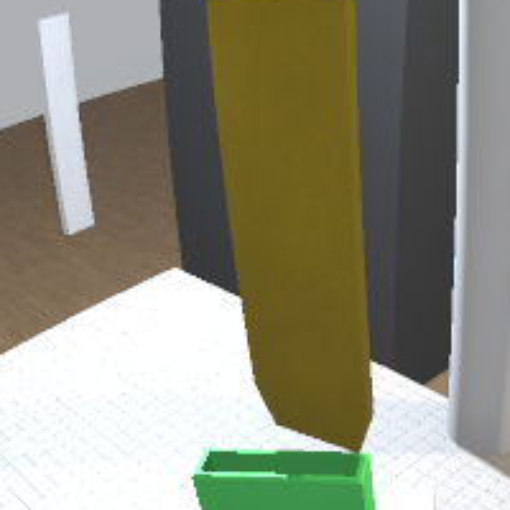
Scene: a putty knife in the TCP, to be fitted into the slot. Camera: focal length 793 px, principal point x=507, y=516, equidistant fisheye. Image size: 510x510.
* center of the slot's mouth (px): x=279, y=463
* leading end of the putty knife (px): x=317, y=437
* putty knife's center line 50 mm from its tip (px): x=284, y=137
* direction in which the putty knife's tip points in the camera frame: [-0.04, 0.72, 0.69]
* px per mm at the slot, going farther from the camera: 3.9
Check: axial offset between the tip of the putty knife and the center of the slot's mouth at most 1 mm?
yes
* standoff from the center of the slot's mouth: 0 mm
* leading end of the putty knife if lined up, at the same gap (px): x=279, y=462
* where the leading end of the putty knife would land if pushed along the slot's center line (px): x=317, y=438
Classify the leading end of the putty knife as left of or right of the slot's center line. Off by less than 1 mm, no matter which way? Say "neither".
right
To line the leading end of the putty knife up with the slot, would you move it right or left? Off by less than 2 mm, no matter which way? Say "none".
left
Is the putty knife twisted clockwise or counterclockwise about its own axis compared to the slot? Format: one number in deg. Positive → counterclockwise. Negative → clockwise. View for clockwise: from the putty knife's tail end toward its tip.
-24
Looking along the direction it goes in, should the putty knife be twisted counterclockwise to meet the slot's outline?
Yes.
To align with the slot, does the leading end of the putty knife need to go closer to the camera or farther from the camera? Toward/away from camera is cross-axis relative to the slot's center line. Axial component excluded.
closer
